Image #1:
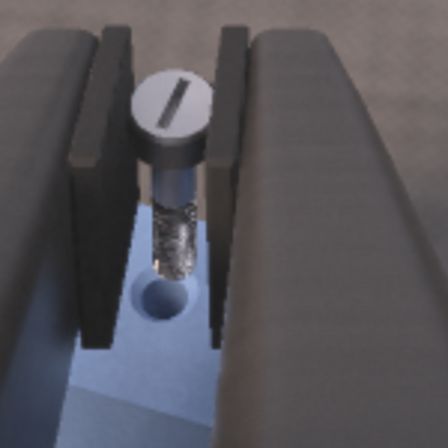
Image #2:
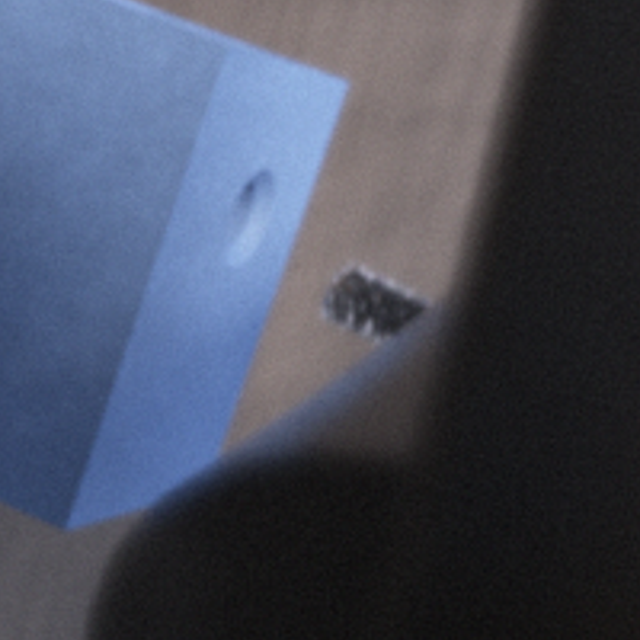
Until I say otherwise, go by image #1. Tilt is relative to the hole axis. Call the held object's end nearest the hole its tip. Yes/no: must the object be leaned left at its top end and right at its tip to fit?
yes

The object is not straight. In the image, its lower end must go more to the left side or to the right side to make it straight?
right

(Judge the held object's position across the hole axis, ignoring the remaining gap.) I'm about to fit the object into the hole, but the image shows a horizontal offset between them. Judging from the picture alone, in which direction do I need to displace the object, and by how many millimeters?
Left, 1.2 mm.

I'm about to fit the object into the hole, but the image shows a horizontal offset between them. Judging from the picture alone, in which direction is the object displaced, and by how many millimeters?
Right, 1.2 mm.

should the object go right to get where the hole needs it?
no

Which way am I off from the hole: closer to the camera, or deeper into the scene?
Closer to the camera.

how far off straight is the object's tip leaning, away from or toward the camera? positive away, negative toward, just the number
+3°
